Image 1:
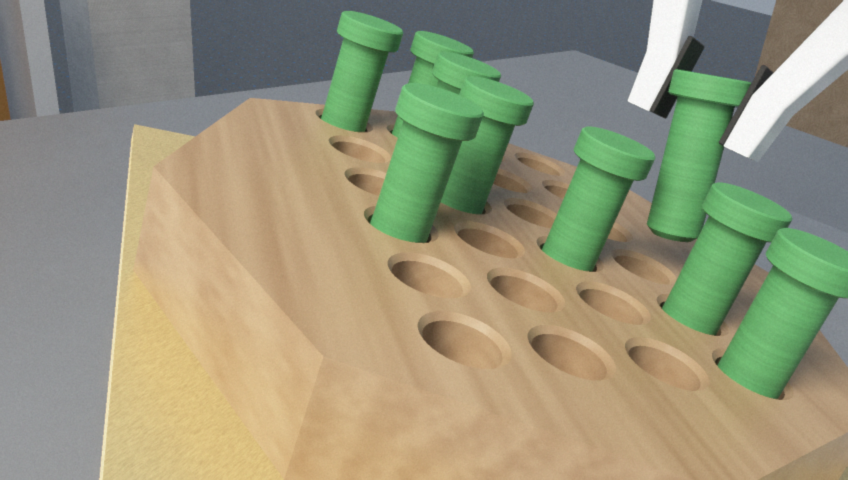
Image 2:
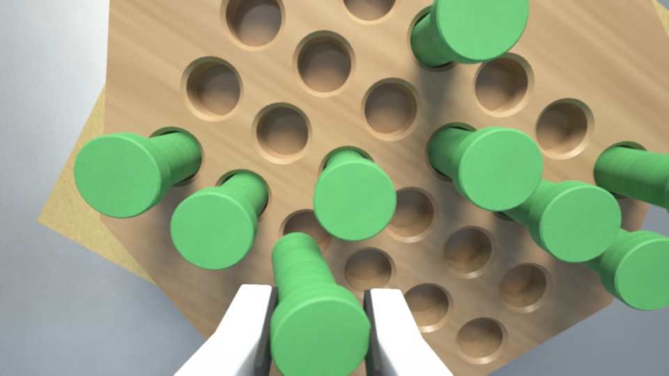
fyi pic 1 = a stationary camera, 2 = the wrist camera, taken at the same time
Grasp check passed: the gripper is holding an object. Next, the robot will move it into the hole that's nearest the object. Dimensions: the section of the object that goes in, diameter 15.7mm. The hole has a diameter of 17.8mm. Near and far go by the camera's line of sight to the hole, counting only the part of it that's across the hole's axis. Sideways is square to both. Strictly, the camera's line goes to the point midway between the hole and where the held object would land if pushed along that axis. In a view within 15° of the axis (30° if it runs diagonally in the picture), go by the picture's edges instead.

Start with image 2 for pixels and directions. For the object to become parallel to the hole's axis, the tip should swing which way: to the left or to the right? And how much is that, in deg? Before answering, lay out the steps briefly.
Tip at [295, 253]
30 mm back along its center line: [309, 300]
If it were straight, that would be at [284, 300]
The difference has a component of 24.9 px to the right
At about 4.01 px/mm, that's 24.9 / 4.01 = 6.2 mm
Its rear end leans asin(6.2 / 30) = 12° that way, so its tip points to the left
Answer: Right, 12°
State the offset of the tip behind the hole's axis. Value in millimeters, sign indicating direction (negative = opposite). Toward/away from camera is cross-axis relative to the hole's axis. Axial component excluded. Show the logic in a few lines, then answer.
Image 2: tip at [295, 253], hole at [307, 236]
Image 1: tip at [671, 236], hole at [643, 266]
Let g be the gap along the axis, d the offset away from image 2's camera, and s the offset to the right in image 2
s ≈ -3.0 mm
In image 2 it looks 5.8 mm out along the axis: 0.35 g + 0.93 d + 0.03 s = 5.8
In image 1 it looks 11.5 mm out along the axis: 0.95 g + 0.28 d + 0.15 s = 11.5
Solving: g = 12.0 mm, d = 1.8 mm
Answer: +1.8
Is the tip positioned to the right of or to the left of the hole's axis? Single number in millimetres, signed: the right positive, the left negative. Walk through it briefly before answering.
Tip at [295, 253], hole at [307, 236]
Gap along the axis ≈ 12.1 mm
Pushed straight in, it lands at [298, 239]
Its miss has a component of 8.3 px to the left
Scale that way ≈ 2.79 px/mm
Offset = 8.3 / 2.79 = 3.0 mm
Answer: -3.0
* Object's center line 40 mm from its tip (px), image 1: [706, 101]
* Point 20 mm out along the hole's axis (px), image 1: [672, 207]
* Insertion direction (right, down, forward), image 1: [-0.31, 0.87, 0.39]
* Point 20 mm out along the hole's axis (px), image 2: [303, 259]
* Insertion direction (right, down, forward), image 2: [-0.02, -0.22, 0.97]
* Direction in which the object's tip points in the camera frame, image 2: [-0.22, -0.24, 0.95]
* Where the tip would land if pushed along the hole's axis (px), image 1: [654, 271]
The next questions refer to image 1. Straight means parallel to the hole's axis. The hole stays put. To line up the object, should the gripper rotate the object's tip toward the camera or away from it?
Rotate the tip 4° away from the camera.
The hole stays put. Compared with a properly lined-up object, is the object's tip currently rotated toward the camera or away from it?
The tip is rotated 4° toward the camera.
